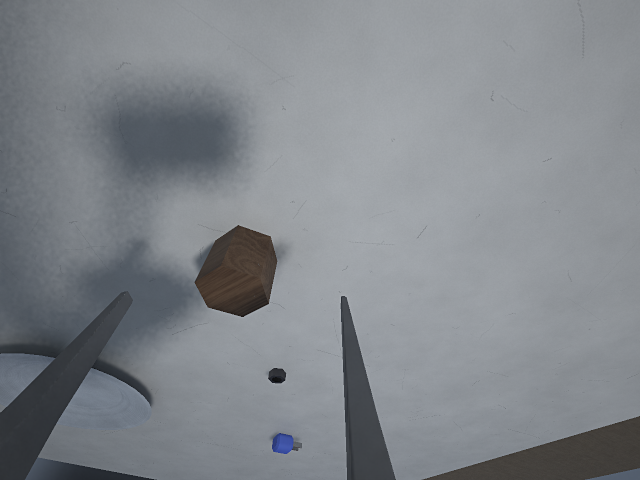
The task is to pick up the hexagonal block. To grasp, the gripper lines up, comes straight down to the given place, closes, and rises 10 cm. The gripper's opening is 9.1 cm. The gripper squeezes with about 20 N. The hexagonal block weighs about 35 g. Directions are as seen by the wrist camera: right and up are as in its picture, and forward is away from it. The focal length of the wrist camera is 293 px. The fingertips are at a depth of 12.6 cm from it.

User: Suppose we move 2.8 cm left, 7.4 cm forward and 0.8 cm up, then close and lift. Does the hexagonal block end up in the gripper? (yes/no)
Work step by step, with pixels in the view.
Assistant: Open fingertips: [159, 263] and [292, 265]
Their height above the table: 1.6 cm
Way in: clear.
The fingers overlap it by 2.5 cm from their tips.
Width at the pads: 4.0 cm
Once gripped, the pads press on it head-on.
Weight: about 35 g
Center of mass: [240, 270], 0.1 cm horizontally from the middle of where it's gripped
The pads can hold that.
Answer: yes
